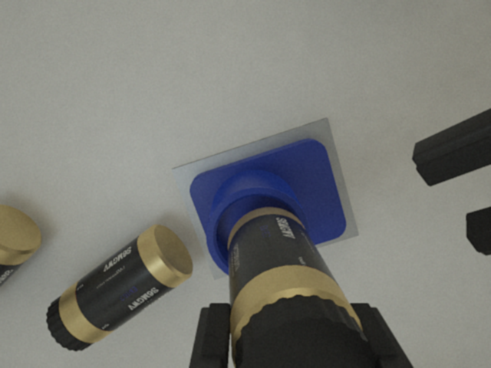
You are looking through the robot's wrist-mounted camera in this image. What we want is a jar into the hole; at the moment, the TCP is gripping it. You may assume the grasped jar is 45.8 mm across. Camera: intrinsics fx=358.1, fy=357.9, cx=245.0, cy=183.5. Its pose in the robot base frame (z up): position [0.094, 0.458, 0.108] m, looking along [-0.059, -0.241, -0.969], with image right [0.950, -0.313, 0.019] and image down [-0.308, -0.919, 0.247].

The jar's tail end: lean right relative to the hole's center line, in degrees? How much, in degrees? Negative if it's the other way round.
+2.3

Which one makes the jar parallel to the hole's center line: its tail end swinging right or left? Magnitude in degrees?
left, 2.3 degrees

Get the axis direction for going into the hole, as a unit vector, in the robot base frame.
[0.00, 0.00, -1.00]
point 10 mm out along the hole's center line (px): [259, 244]
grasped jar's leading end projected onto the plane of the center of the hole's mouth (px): [266, 239]
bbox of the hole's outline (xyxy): [216, 196, 300, 275]
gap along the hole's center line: 0.65 cm
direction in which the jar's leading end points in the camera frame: [-0.06, -0.25, 0.97]

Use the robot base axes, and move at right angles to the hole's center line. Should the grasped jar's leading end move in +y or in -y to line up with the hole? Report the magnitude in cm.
+y, 0.31 cm

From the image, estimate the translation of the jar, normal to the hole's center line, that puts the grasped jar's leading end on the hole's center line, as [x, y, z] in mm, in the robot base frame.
[-4.3, 3.1, 0.0]

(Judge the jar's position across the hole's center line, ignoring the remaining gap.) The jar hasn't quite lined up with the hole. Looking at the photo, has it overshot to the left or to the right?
It has overshot to the right.

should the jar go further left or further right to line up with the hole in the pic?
further left
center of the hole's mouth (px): [258, 237]
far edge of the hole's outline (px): [264, 274]

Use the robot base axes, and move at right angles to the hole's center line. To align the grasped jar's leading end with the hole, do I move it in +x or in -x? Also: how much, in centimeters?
-x, 0.43 cm

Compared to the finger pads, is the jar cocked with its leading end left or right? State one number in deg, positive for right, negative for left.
-3.5

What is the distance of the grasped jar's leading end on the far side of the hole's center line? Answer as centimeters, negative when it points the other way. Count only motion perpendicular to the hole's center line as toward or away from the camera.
+0.24

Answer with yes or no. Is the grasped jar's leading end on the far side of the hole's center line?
yes
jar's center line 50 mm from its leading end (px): [281, 291]
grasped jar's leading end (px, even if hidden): [267, 244]
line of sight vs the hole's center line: 23.0 degrees
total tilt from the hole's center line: 2.4 degrees
